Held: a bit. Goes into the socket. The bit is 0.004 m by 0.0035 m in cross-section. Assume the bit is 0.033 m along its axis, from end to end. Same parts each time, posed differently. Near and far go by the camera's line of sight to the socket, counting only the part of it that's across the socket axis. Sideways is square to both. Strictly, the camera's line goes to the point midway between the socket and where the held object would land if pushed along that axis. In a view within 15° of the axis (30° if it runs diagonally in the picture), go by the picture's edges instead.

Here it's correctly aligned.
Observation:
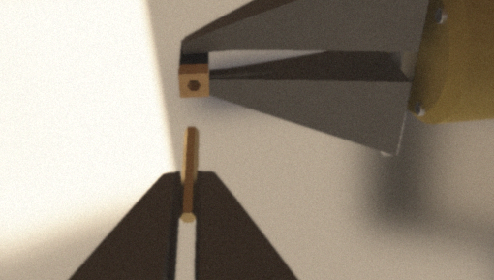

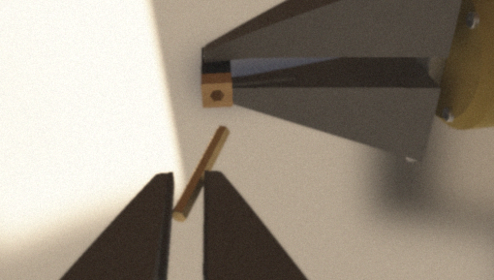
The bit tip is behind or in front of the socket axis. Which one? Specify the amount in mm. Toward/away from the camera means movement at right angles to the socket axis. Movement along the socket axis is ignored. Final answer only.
1 mm in front

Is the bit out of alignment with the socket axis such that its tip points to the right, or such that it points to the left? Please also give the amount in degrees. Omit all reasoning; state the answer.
19.5 deg right

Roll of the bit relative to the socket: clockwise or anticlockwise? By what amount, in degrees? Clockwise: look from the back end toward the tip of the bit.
1.0 deg clockwise

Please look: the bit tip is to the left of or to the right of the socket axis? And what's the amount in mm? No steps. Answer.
2 mm right

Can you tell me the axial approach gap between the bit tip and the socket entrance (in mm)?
19

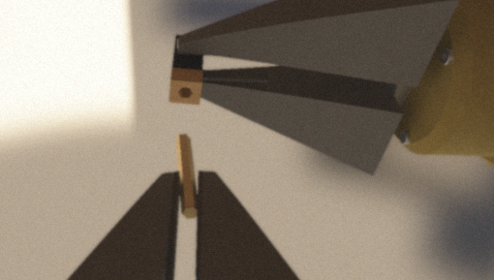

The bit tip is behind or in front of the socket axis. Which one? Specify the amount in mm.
2 mm behind

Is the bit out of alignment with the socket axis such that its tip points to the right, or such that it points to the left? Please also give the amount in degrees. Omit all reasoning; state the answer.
5.0 deg left

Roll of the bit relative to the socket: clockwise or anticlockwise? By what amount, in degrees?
8.6 deg anticlockwise

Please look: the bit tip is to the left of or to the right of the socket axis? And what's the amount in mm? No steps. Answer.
0 mm

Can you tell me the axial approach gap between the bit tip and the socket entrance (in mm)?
17

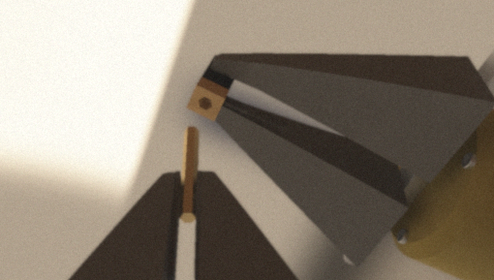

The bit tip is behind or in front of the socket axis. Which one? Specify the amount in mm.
1 mm behind

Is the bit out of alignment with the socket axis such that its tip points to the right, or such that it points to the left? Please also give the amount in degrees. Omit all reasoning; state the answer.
15.0 deg left

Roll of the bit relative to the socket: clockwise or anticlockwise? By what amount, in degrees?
23.8 deg anticlockwise

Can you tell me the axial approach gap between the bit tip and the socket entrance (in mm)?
14

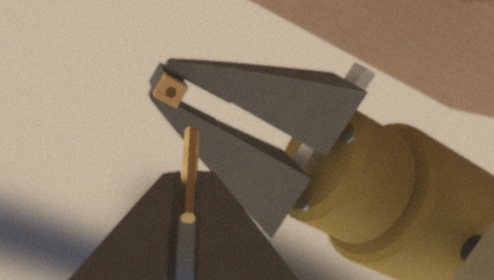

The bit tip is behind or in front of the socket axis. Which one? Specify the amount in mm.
1 mm in front

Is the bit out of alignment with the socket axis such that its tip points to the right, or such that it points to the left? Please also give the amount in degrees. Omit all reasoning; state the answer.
15.7 deg right

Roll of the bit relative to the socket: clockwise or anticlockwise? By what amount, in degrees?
18.1 deg anticlockwise

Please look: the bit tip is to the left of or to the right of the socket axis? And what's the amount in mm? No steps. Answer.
1 mm right

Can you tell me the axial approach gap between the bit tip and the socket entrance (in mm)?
45

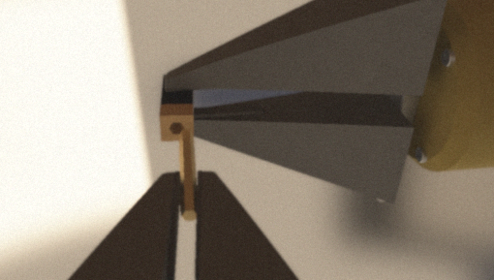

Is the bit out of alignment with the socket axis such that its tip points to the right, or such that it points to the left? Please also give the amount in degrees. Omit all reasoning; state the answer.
1.8 deg left

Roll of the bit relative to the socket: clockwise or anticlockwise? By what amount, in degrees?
0.7 deg clockwise

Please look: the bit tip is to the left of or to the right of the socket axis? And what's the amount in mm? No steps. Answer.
3 mm right

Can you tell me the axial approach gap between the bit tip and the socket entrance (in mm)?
3

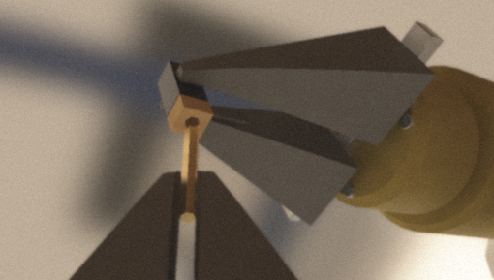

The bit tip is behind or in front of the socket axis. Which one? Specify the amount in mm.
1 mm behind

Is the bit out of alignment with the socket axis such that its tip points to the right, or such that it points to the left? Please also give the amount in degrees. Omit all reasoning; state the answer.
11.7 deg right

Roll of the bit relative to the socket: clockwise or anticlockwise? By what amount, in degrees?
9.9 deg anticlockwise

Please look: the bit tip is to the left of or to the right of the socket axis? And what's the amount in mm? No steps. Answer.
1 mm left

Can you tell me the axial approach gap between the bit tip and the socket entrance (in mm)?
2

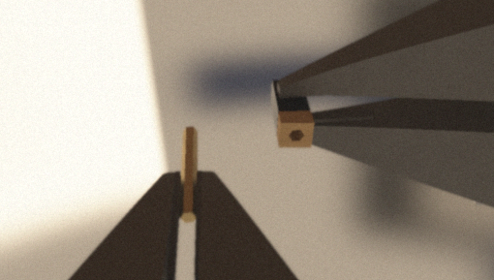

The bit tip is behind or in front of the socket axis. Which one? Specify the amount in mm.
7 mm in front

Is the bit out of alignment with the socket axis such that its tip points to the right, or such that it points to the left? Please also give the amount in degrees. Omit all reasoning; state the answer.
1.0 deg left

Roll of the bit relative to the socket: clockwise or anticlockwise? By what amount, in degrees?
1.4 deg anticlockwise

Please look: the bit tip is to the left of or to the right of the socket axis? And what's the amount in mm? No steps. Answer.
29 mm left

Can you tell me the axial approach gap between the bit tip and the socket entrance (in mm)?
3
